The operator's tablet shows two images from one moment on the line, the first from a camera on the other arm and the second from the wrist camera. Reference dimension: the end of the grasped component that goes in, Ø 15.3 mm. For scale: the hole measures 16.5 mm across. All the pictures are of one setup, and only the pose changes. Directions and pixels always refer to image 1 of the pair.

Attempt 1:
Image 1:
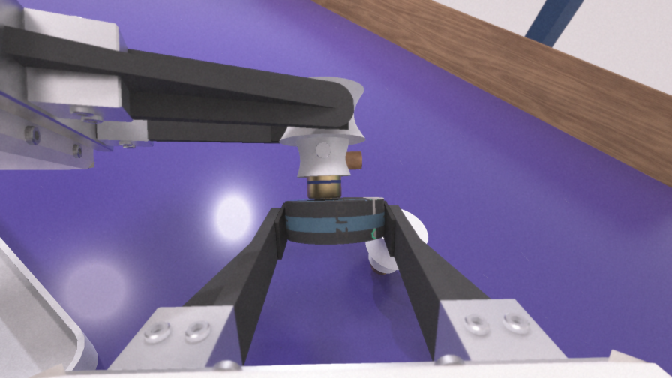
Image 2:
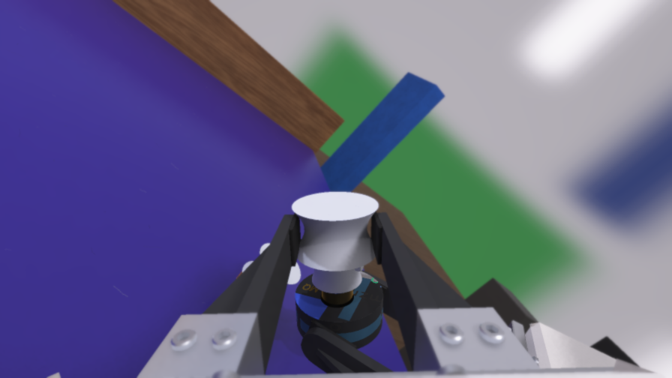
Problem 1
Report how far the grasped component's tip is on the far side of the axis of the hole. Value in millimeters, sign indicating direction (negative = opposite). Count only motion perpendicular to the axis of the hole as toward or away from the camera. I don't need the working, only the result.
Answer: 0
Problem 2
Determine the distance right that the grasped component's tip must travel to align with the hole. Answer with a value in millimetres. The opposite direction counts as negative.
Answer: 0
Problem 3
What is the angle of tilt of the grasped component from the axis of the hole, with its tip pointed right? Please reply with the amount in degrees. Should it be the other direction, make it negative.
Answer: 0.0
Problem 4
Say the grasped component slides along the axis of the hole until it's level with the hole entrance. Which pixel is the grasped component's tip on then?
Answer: (324, 199)
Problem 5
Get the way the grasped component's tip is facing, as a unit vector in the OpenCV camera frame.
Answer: [0.03, 1.00, 0.01]

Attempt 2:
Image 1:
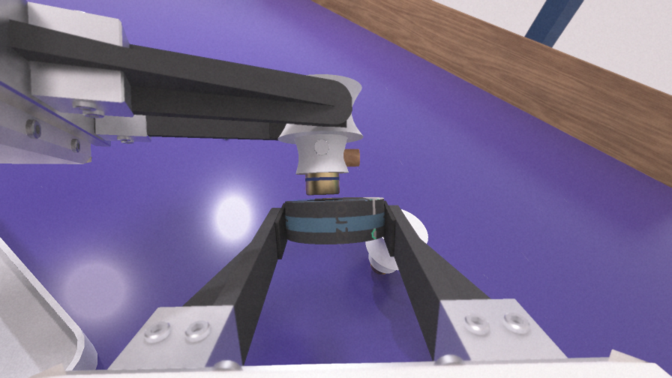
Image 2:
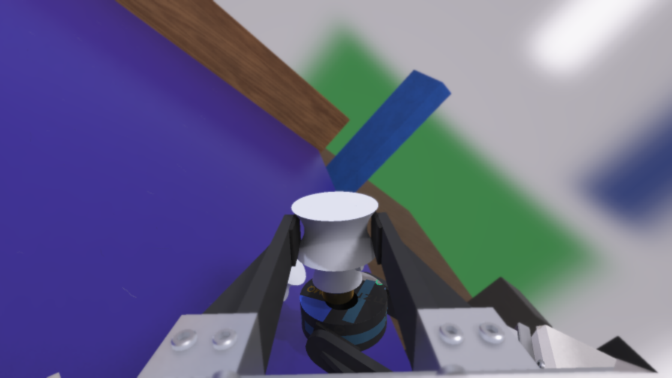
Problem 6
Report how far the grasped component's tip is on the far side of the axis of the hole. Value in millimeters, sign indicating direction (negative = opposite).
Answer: 2
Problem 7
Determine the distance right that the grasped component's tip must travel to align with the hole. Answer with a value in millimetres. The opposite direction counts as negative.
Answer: 1
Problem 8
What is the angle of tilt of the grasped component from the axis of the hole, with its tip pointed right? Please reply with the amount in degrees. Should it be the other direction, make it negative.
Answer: 0.0
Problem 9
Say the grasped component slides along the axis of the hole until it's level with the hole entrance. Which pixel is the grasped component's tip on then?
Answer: (323, 199)
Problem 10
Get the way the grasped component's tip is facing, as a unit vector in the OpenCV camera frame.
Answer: [0.03, 1.00, 0.01]

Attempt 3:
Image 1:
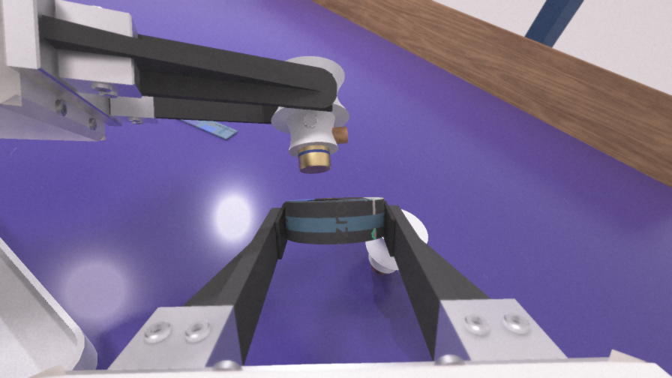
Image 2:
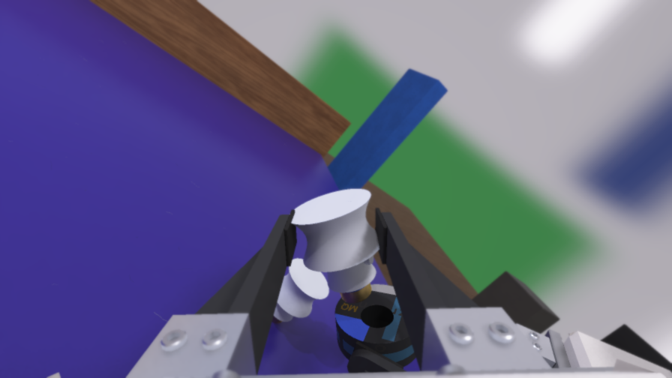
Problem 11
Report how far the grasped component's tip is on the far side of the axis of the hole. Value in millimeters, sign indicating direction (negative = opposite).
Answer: 9
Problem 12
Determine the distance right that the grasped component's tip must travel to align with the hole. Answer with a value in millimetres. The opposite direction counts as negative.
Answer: 4
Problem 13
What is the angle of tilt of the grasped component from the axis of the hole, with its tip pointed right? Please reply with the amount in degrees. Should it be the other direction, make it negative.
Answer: 3.3
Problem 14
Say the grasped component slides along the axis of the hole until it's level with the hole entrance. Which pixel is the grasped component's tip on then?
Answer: (316, 199)
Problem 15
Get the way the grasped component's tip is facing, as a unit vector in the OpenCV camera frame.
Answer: [0.10, 0.98, -0.19]
